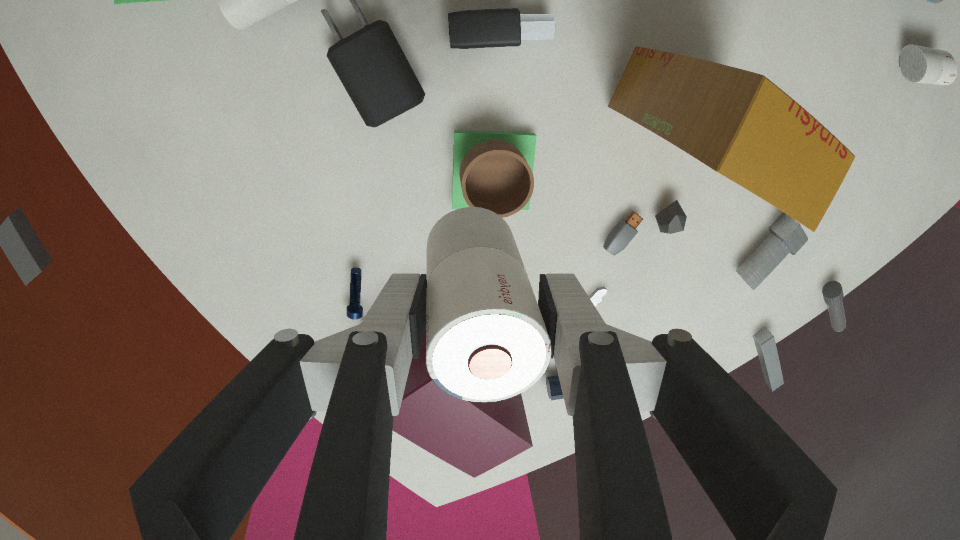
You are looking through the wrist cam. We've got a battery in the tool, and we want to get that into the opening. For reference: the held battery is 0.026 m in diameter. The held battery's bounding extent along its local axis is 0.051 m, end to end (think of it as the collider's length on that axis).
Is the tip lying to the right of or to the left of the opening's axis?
left
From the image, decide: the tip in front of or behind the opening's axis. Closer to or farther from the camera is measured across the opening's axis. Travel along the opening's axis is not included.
in front
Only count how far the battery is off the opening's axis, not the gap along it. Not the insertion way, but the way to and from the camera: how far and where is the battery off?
9.4 mm too close to the camera
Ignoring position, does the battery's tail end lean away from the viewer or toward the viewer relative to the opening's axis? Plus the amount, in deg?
0.3° toward
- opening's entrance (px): (498, 185)
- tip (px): (470, 246)
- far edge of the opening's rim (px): (505, 213)
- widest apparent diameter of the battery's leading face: 87 px
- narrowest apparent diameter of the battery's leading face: 77 px
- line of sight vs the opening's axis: 21.5°
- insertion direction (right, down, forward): [-0.10, -0.50, 0.86]
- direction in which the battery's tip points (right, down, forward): [-0.10, -0.50, 0.86]
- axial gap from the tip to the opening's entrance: 66.6 mm
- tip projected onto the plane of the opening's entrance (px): (459, 174)
